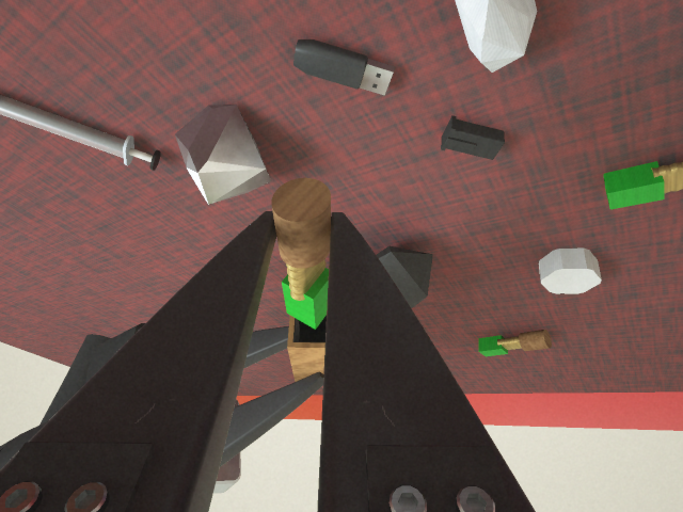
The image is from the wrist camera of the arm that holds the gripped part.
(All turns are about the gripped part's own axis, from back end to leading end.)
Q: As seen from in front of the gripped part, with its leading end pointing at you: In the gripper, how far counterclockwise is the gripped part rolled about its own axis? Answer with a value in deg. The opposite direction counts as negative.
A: +31

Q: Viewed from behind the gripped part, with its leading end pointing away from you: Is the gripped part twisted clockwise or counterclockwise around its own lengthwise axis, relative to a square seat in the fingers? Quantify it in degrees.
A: 31° clockwise

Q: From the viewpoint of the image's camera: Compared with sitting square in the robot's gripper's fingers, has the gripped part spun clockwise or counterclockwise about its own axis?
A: clockwise

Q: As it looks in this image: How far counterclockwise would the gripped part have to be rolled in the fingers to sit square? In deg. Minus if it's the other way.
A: +31
